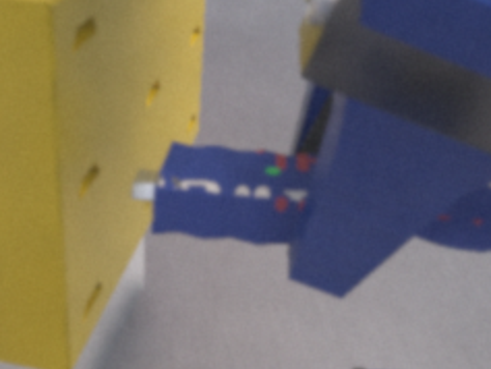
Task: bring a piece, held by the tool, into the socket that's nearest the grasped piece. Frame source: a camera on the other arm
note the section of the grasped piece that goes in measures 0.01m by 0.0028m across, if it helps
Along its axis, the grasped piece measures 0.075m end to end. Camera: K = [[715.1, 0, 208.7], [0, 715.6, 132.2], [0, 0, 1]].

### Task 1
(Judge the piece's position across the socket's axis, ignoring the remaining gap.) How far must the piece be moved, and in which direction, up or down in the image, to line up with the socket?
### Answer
1.0 mm down
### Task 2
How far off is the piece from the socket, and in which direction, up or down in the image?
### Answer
1.0 mm up
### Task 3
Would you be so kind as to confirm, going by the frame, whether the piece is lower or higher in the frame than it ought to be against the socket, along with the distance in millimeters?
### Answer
Higher, 1.0 mm
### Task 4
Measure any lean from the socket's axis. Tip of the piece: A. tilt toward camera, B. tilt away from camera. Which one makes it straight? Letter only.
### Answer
B
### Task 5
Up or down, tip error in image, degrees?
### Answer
Down 4°
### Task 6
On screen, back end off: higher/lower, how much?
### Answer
Higher, 4°
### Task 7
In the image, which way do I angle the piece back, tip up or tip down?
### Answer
Tip up
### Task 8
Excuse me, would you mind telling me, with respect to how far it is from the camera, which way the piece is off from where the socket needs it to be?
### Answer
Too far from the camera
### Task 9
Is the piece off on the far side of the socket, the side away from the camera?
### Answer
Yes
